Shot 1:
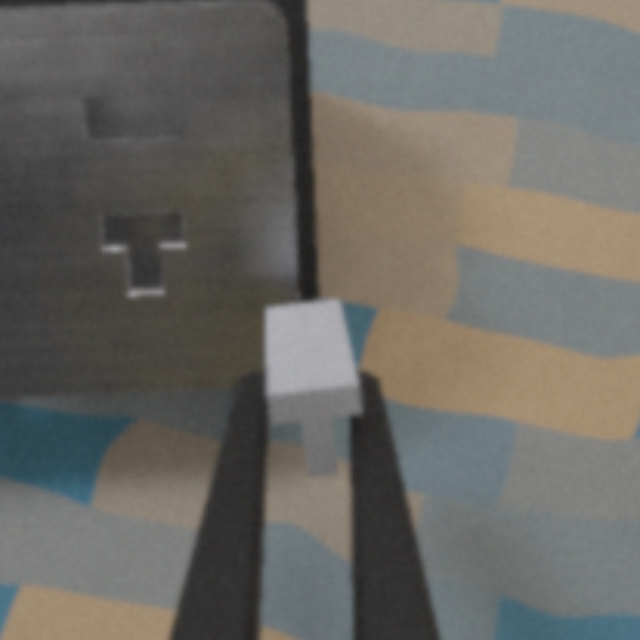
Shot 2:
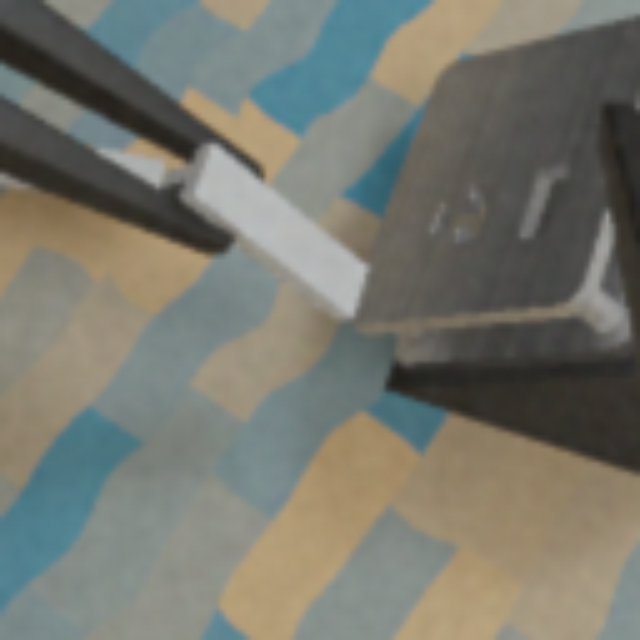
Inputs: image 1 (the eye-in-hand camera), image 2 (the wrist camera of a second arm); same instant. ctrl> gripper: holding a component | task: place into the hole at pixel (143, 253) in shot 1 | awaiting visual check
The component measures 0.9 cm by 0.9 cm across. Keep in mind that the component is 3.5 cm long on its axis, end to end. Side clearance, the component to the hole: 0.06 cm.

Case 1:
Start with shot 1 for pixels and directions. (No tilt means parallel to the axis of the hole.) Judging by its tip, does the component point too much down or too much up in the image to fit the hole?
down
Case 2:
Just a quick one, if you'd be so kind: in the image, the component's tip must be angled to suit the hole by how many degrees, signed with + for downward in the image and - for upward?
-2°
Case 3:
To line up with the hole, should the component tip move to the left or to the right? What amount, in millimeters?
20.7 mm left
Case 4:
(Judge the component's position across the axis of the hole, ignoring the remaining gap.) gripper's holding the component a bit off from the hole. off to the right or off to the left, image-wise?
to the right
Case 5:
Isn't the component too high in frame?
No
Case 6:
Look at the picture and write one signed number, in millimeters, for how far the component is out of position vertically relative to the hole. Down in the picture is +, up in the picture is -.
+8.6 mm
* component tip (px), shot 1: (306,338)
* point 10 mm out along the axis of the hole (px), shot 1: (134,272)
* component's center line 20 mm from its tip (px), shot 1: (312,387)
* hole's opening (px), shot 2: (461,214)
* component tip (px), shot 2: (339,296)
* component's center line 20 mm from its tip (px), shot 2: (253,228)
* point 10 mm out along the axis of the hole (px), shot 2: (421,179)
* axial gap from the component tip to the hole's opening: 9.6 mm
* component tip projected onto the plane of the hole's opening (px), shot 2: (379,328)
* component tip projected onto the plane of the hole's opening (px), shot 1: (306,317)
